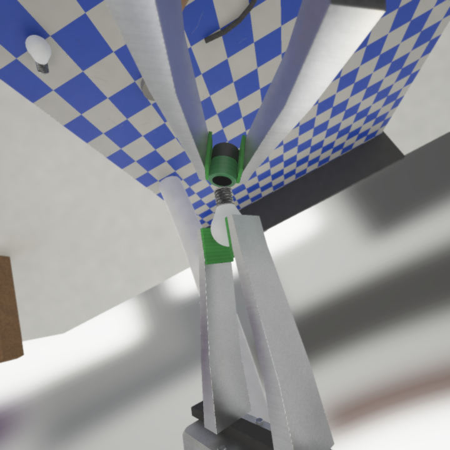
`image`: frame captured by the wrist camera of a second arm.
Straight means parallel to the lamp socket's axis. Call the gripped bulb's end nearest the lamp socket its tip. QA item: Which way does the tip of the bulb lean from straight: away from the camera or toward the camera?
The tip leans 6° toward the camera.

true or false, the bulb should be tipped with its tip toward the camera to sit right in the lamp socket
false

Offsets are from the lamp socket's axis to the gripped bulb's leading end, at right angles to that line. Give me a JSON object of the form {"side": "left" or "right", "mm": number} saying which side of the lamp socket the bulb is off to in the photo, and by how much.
{"side": "right", "mm": 1.1}

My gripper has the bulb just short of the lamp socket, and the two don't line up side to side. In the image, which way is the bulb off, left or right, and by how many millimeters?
Right, 1.1 mm

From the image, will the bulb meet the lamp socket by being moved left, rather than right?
Yes

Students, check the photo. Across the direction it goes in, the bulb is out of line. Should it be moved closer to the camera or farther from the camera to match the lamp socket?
Closer

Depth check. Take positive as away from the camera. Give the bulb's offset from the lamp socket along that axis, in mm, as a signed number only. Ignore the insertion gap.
+4.2

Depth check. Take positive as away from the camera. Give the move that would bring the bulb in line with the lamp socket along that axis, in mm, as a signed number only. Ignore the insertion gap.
-4.2

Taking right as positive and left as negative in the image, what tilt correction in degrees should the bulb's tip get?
16°
